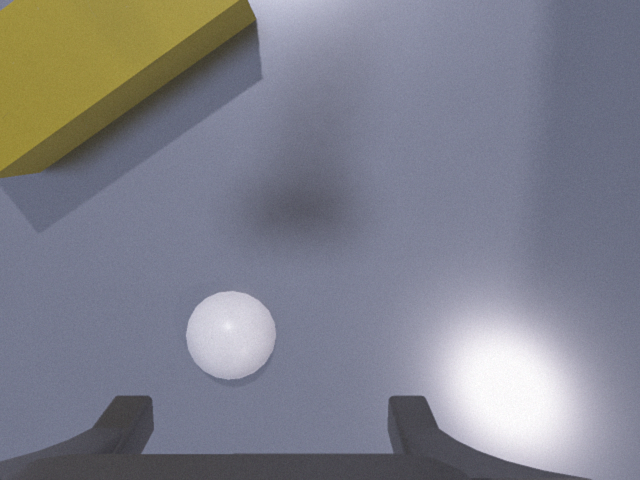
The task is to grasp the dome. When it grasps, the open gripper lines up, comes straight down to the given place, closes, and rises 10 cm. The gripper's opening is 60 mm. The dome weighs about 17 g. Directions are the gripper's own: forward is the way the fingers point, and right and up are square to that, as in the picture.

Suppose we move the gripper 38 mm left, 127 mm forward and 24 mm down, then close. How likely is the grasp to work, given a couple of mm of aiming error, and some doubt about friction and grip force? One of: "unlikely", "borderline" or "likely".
unlikely

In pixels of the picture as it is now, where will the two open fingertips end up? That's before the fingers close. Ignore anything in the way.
(157, 321) and (276, 322)

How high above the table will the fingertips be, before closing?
15 mm
